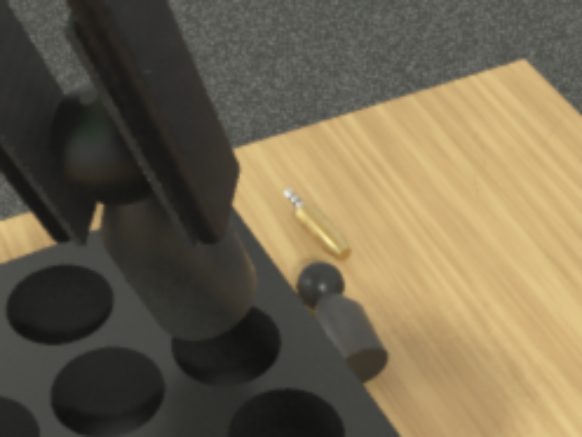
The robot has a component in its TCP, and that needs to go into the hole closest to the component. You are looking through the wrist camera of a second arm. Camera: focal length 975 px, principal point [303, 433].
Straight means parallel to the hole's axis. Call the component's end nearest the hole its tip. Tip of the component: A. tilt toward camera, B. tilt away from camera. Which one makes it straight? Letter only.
A
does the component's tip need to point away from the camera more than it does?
no
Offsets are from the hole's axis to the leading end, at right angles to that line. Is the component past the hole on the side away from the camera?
No
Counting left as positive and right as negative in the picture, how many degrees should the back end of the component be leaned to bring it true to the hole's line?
-15°
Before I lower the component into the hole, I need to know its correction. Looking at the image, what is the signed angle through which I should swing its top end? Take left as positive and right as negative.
-15°
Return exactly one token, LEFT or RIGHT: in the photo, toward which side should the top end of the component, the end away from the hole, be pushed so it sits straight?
RIGHT
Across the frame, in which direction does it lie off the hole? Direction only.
left
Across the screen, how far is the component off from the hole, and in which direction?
3.2 mm to the left
